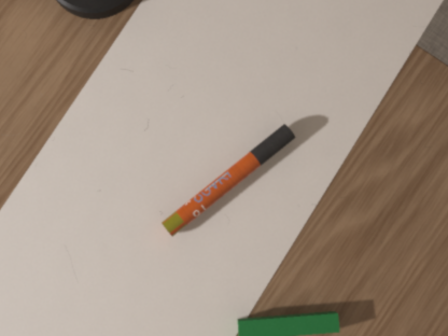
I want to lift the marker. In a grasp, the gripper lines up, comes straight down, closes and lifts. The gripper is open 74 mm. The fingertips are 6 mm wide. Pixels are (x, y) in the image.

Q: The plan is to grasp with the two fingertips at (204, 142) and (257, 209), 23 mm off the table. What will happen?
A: The fingers miss it, and close on air.
